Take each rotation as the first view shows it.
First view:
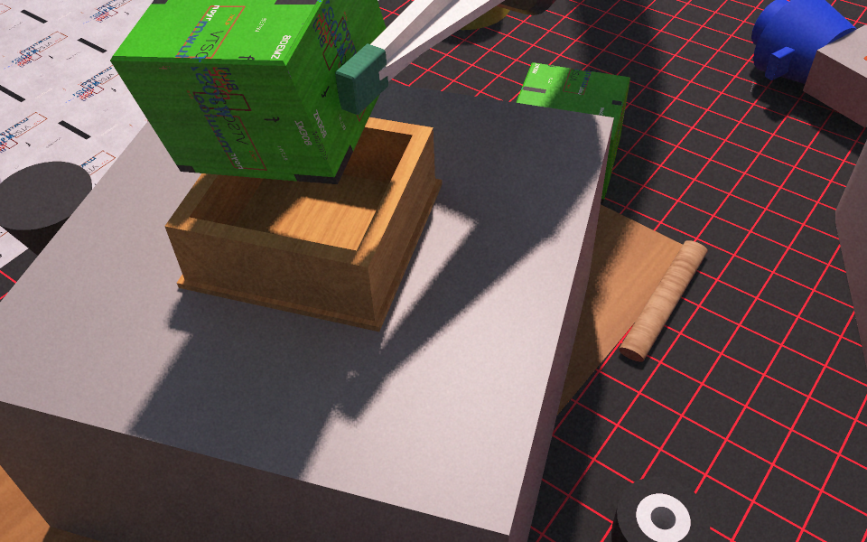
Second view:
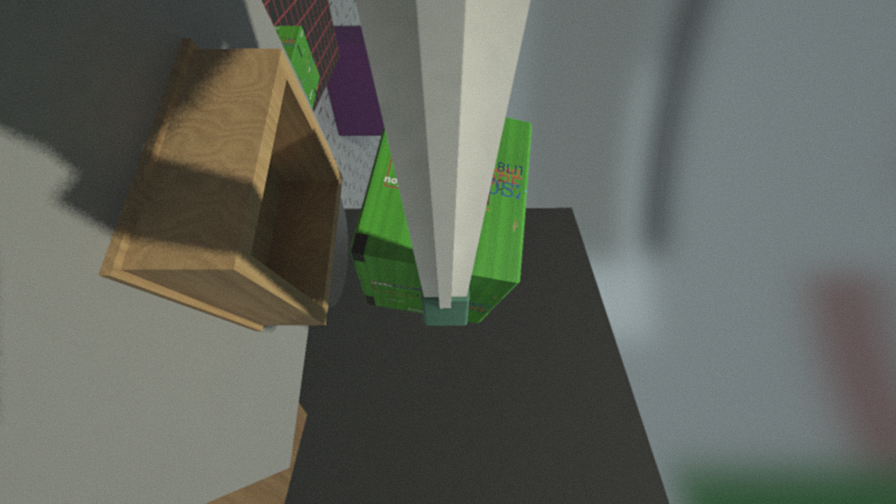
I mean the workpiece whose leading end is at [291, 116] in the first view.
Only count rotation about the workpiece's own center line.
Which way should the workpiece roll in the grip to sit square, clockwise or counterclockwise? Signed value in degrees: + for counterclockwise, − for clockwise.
-14

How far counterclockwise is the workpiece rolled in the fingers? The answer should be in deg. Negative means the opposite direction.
+14
